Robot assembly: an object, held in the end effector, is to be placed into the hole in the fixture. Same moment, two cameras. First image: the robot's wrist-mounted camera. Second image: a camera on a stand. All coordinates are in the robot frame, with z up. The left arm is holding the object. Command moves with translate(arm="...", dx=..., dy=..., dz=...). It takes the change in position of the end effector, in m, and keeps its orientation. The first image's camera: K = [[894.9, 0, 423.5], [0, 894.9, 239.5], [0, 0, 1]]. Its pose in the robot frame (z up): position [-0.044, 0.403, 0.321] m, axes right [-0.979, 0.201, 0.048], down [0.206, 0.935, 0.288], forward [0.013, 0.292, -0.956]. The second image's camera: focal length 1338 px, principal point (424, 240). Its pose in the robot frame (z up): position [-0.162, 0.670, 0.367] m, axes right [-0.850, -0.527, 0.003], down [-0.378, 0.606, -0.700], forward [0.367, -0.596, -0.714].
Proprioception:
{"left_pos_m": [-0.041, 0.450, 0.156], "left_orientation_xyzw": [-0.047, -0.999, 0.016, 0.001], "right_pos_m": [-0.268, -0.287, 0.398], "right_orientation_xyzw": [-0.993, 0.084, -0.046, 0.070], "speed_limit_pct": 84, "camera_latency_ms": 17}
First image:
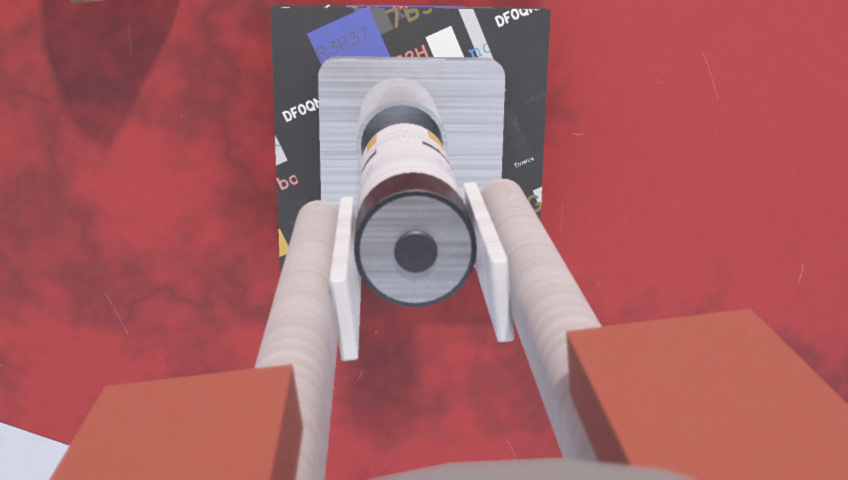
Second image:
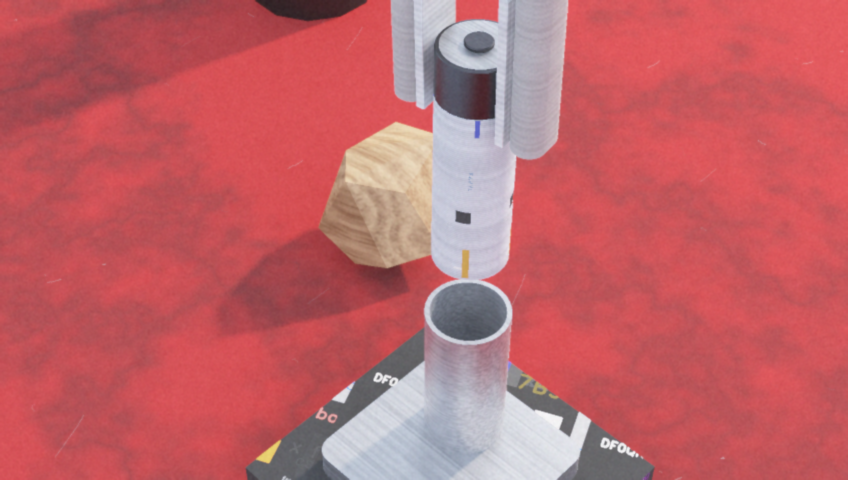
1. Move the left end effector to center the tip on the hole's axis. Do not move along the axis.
translate(arm="left", dx=0.000, dy=0.000, dz=0.000)
